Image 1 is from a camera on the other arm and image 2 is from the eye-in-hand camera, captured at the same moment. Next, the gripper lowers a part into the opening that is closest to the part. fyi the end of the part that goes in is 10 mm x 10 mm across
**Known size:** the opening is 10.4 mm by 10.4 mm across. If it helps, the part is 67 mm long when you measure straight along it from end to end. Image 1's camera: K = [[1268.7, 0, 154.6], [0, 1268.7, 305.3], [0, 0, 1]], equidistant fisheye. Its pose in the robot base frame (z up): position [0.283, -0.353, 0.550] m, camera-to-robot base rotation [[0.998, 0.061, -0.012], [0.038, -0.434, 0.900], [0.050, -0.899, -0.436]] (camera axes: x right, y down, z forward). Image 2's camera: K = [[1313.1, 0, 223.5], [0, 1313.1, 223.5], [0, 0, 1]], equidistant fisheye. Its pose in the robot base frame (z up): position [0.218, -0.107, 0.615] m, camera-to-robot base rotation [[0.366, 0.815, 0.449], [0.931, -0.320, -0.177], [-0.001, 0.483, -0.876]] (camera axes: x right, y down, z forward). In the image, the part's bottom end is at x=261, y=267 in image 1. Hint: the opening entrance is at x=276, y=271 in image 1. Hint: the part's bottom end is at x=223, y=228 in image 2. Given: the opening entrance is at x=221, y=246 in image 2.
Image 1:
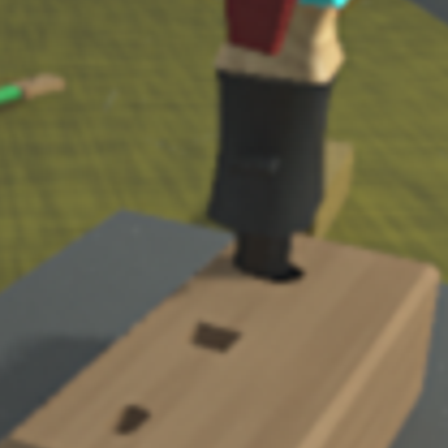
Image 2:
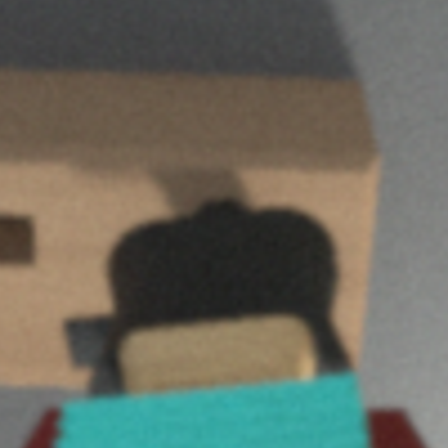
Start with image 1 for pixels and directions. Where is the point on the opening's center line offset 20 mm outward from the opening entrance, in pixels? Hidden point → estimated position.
x=285, y=168

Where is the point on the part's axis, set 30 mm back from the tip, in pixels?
x=275, y=111

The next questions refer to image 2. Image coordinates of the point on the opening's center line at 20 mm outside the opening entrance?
x=220, y=325

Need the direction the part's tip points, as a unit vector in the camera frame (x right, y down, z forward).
[0.00, -0.48, 0.88]

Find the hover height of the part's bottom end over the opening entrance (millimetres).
0.1 mm

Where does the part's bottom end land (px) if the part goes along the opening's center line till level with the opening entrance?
x=223, y=228

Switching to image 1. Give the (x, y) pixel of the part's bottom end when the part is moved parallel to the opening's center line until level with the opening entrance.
x=261, y=267
